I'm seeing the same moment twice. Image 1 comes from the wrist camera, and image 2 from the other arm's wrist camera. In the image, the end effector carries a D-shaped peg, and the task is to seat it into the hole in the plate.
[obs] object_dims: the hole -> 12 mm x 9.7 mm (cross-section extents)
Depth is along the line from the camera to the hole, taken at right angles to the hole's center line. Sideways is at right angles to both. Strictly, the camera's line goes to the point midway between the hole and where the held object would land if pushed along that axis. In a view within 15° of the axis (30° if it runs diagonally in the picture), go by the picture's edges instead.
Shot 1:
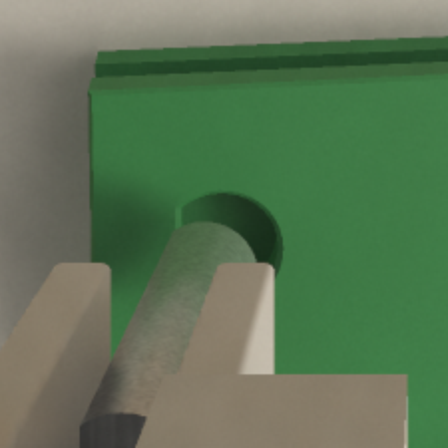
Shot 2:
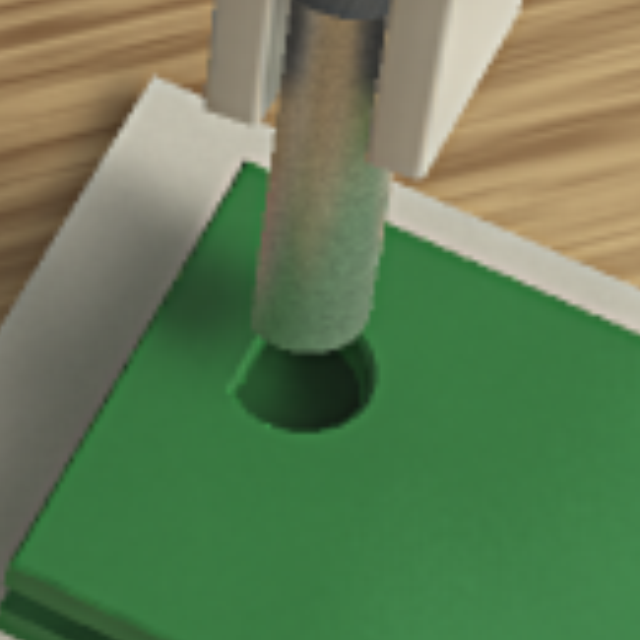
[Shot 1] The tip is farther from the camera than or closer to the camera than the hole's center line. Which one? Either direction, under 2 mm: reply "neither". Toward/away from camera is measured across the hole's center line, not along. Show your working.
Shot 1: tip at (203, 275), hole at (218, 252)
Shot 2: tip at (305, 304), hole at (298, 366)
Let g be the gap along the axis, d the offset away from shot 1's camera, and s the offset to the right in shot 1
s ≈ -1.4 mm
In shot 1 it looks 2.1 mm out along the axis: 0.46 g + 0.89 d + 0.01 s = 2.1
In shot 2 it looks 5.0 mm out along the axis: 0.56 g - 0.82 d - 0.14 s = 5.0
Solving: g = 6.9 mm, d = -1.2 mm
=> neither
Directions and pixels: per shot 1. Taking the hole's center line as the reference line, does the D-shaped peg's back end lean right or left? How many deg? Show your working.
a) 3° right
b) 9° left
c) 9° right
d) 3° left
Tip at (203, 275)
10 mm back along its center line: (185, 322)
If it were straight, that would be at (201, 332)
The difference has a component of 16.4 px left
At about 11.29 px/mm, that's 16.4 / 11.29 = 1.5 mm
Its back end leans asin(1.5 / 10) = 9° that way, so its tip points right
=> b
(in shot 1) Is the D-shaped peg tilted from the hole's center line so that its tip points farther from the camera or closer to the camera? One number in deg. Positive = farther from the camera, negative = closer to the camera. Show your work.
Tip at (203, 275)
10 mm back along its center line: (185, 322)
If it were straight, that would be at (201, 332)
The difference has a component of 9.8 px closer to the camera
At about 10.61 px/mm, that's 9.8 / 10.61 = 0.9 mm
Its back end leans asin(0.9 / 10) = 5° that way, so its tip points farther from the camera
=> 5
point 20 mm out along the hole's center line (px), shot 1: (216, 364)
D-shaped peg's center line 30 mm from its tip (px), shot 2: (344, 32)
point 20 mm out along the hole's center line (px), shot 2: (347, 229)
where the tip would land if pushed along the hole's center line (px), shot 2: (289, 349)
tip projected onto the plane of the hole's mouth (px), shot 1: (205, 241)
